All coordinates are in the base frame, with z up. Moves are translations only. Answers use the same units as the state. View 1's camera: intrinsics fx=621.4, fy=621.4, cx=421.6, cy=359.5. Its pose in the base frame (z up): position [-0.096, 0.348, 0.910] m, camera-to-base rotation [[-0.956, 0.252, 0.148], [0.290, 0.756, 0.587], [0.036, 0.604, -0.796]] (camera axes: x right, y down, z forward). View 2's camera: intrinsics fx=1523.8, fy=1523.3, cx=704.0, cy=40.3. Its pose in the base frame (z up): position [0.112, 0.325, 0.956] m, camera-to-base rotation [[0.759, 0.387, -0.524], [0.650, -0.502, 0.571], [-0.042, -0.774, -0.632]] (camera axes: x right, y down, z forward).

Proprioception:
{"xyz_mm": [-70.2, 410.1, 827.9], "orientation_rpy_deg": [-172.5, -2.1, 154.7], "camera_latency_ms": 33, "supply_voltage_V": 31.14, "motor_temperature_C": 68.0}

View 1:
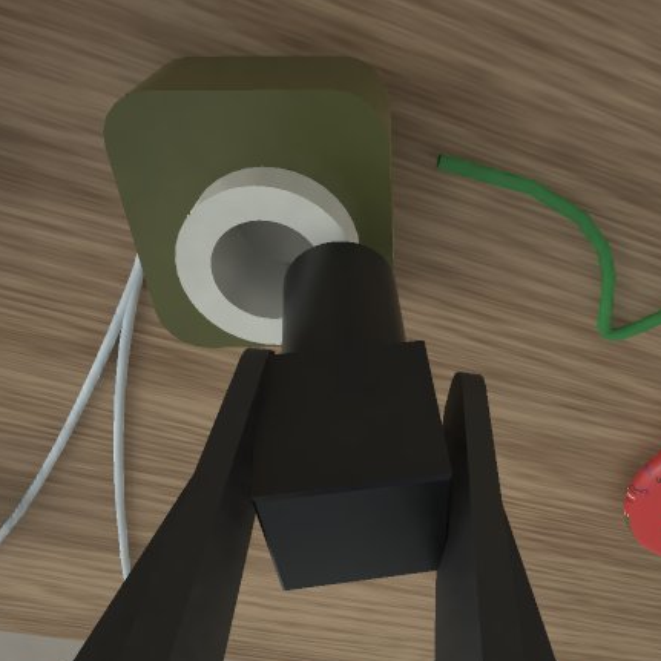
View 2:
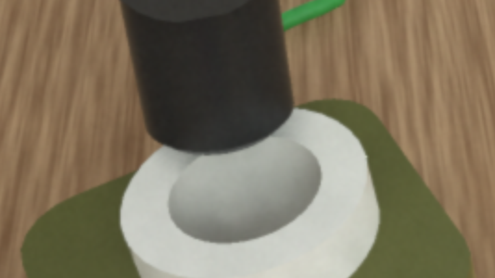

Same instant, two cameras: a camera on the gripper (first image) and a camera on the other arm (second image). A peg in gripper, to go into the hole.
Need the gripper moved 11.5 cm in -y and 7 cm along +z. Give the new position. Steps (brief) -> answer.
Now at [-70.2, 410.1, 827.9]
Move by [0.0, -115.0, 70.0]
x: -70.2 + 0.0 = -70.2
y: 410.1 - 115.0 = 295.1
z: 827.9 + 70.0 = 897.9
=> [-70.2, 295.1, 897.9]
